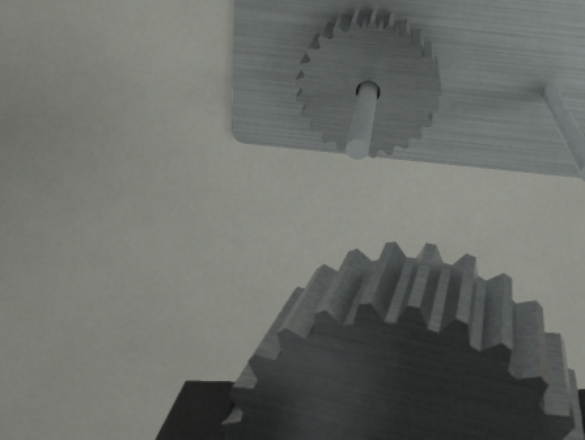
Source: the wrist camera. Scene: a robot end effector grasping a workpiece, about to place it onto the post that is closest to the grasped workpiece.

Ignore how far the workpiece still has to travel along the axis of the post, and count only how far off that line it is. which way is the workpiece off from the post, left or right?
right
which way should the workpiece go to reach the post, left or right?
left
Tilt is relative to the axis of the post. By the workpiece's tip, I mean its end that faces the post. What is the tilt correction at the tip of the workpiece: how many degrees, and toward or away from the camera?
8° toward the camera
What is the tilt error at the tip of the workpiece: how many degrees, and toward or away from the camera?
8° away from the camera
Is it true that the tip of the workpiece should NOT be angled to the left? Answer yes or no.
no
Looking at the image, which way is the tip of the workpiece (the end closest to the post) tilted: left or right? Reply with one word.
right
